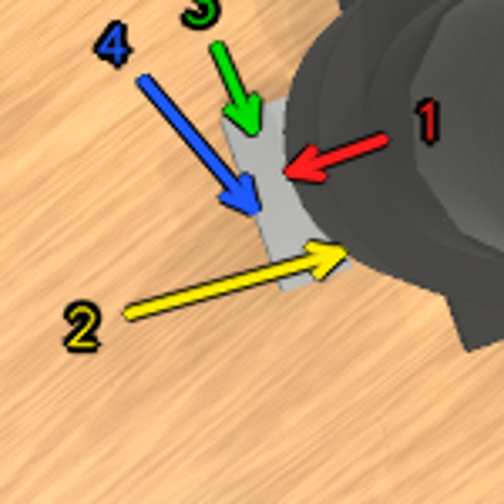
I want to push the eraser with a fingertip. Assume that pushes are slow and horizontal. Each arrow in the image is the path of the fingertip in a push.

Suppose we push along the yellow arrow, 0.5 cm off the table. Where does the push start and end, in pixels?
From (129, 313) to (340, 253)

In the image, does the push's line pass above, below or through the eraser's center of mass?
Below it

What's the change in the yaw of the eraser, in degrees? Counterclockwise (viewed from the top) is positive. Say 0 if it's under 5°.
44
